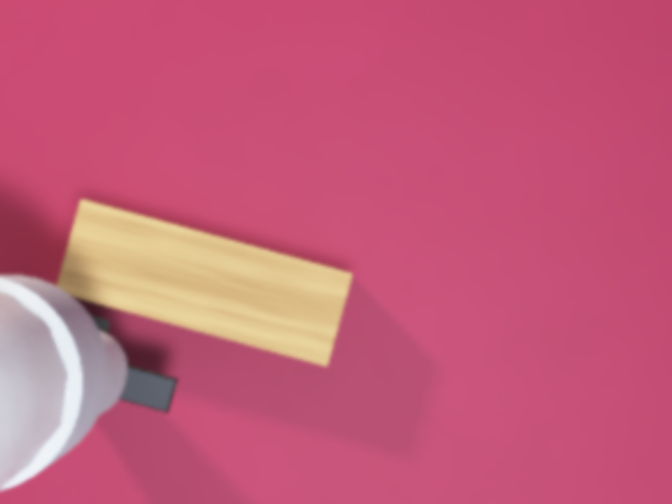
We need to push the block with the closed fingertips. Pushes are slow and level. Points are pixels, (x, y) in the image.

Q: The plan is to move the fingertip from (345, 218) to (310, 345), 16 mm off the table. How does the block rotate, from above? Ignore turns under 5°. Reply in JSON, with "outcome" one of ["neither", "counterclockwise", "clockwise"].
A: {"outcome": "clockwise"}
